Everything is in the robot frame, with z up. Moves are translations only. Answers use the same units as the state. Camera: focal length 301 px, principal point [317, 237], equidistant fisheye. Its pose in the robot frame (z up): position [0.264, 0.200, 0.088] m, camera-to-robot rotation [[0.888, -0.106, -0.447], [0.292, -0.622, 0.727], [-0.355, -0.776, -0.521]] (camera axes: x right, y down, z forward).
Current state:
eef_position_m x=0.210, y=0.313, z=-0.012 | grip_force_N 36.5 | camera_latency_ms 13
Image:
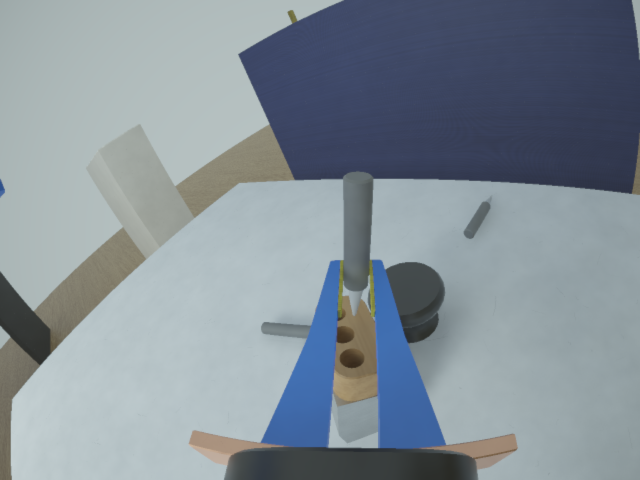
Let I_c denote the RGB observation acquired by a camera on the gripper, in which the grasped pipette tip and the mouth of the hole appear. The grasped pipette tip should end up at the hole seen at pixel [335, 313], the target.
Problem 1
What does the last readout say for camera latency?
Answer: 13 ms
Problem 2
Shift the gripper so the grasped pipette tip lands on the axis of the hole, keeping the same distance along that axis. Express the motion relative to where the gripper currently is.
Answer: x=-0.013, y=0.005, z=0.003
